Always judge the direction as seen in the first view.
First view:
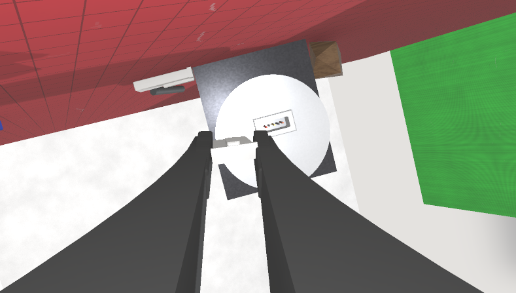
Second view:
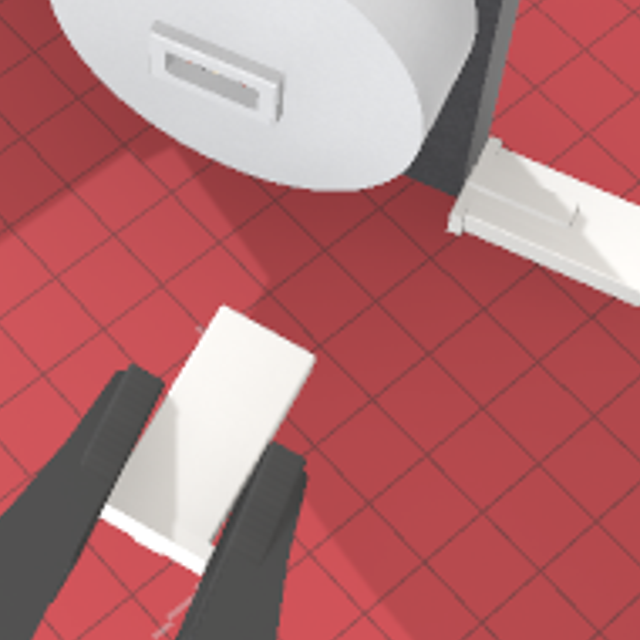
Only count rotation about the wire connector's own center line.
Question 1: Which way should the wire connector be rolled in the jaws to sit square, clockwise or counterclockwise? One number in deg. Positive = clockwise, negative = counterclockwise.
+7.2
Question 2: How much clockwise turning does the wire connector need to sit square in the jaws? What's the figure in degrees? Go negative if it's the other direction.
+7.2
